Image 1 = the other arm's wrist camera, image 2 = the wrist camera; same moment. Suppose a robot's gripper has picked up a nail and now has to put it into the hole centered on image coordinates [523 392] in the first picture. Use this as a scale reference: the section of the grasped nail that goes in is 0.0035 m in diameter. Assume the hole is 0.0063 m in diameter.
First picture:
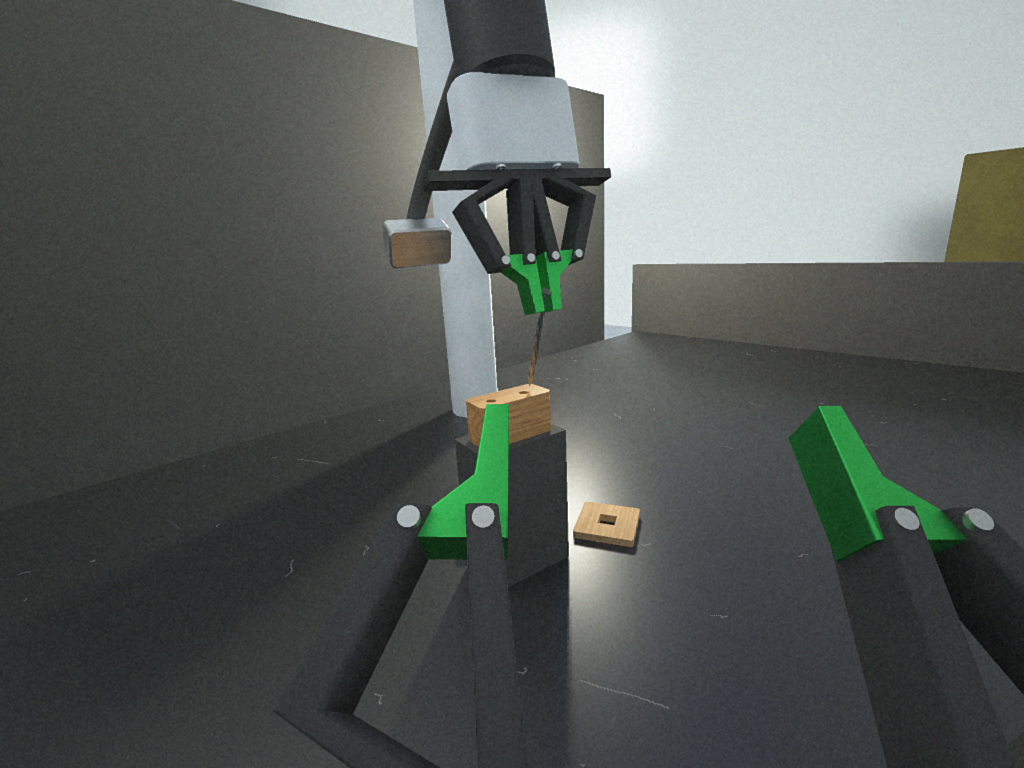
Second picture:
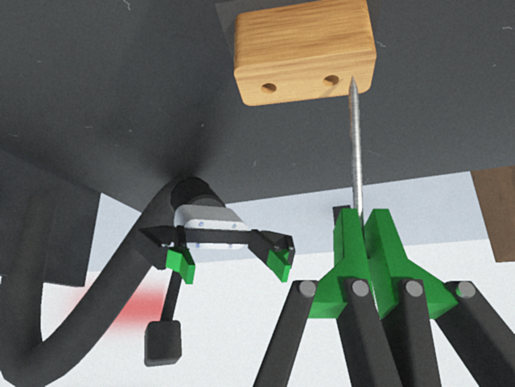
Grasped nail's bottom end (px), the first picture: (529, 385)
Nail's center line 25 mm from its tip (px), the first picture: (535, 352)
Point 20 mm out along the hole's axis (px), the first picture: (522, 361)
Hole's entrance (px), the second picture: (330, 80)
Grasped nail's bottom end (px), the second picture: (352, 75)
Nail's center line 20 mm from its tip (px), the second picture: (354, 130)
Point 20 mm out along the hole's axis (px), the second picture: (336, 125)
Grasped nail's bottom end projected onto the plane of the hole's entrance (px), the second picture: (351, 71)
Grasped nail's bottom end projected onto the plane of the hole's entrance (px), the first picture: (529, 388)

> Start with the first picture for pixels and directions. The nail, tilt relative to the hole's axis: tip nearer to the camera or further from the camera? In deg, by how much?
Further, 19°

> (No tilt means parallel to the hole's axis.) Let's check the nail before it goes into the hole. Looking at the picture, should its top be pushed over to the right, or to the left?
Left

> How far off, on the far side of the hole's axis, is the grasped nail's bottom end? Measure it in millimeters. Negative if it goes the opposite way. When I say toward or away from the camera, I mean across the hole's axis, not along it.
7

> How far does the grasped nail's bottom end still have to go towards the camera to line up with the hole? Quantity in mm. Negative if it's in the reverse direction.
7
